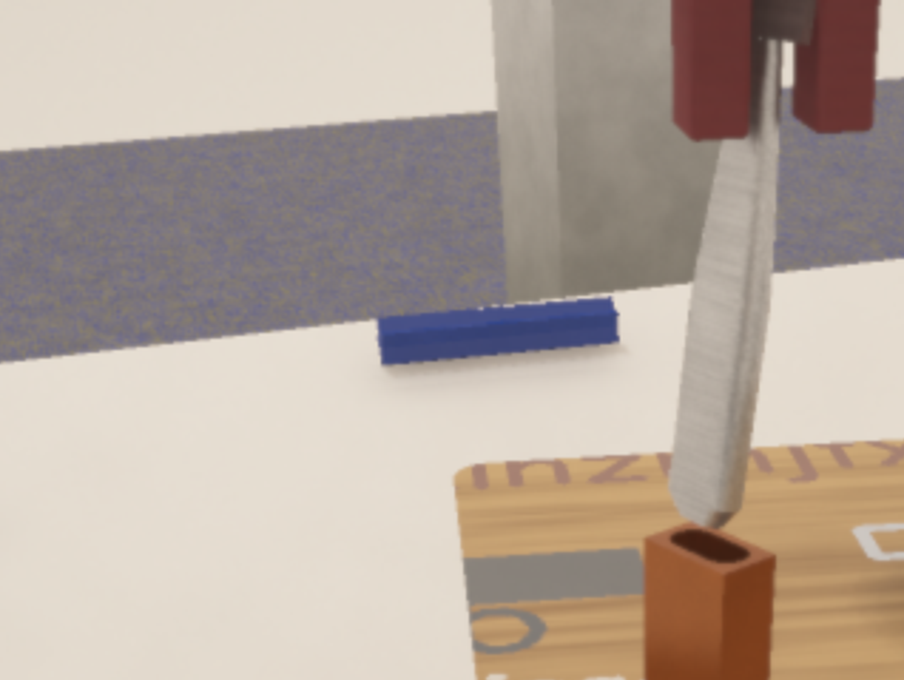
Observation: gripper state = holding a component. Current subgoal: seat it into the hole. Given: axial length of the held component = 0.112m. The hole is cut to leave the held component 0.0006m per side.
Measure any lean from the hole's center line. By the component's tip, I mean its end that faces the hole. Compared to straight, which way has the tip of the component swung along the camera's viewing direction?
Toward the camera
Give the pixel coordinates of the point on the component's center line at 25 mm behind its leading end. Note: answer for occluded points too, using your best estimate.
(720, 374)
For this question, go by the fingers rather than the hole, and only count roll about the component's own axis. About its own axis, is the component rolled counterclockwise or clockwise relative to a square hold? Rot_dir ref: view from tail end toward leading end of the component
Counterclockwise
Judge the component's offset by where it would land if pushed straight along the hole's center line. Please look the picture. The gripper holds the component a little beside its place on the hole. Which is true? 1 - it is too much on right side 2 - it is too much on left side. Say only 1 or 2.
2
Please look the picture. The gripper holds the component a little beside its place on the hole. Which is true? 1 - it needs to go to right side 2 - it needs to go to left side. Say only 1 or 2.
1
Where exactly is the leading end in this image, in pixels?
(701, 520)
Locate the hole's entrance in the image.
(709, 546)
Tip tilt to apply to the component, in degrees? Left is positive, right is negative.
-6°
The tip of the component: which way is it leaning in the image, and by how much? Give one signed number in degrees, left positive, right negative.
6°
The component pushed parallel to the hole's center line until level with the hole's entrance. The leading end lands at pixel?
(701, 548)
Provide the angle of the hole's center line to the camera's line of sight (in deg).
67
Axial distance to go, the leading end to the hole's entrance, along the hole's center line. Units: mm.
5 mm
